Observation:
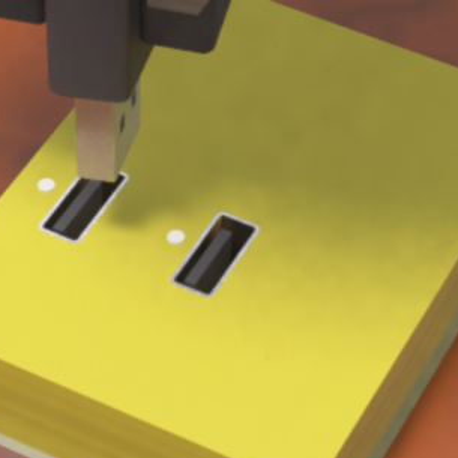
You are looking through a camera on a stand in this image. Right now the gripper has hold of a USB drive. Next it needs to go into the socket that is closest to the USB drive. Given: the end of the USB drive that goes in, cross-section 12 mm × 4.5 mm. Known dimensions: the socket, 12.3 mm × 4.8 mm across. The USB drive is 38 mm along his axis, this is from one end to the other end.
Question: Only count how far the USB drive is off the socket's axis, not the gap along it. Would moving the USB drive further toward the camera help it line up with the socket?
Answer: No
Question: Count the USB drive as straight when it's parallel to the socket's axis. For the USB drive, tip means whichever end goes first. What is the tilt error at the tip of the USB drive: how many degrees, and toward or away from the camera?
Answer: 9° toward the camera
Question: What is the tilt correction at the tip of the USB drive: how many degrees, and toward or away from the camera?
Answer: 9° away from the camera
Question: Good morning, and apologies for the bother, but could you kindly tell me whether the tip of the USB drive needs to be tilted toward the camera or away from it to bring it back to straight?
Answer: Away
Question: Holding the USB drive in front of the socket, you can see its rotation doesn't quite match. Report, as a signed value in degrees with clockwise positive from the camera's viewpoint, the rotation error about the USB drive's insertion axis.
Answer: -14 degrees
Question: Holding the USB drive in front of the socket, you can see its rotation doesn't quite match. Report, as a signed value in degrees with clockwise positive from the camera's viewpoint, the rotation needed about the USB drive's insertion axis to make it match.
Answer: +14 degrees
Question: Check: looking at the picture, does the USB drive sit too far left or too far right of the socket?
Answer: Too far right
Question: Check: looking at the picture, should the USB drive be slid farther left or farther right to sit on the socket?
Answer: Farther left
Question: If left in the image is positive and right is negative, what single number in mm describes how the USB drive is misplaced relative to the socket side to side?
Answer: -3.0 mm
